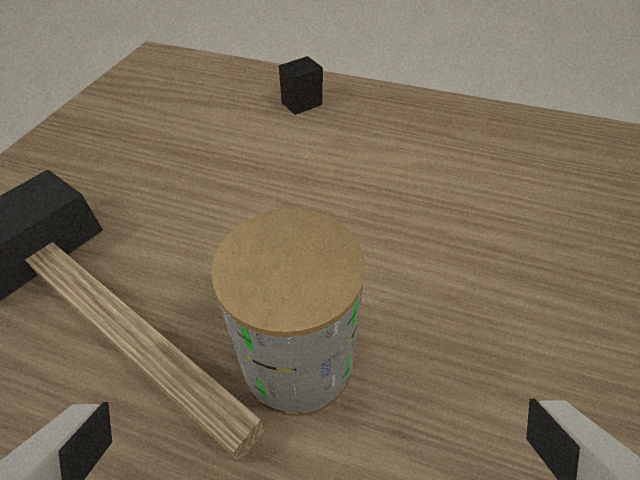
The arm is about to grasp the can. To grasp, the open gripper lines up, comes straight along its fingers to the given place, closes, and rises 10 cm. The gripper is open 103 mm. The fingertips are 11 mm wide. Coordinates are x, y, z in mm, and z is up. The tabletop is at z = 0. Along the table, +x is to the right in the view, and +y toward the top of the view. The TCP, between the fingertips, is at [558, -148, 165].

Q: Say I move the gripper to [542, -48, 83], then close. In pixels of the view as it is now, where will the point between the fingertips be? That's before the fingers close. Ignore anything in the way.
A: [290, 279]

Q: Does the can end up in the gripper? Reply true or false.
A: true

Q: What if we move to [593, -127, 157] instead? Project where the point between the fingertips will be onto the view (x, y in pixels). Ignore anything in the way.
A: [439, 356]

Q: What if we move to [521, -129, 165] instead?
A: [185, 351]
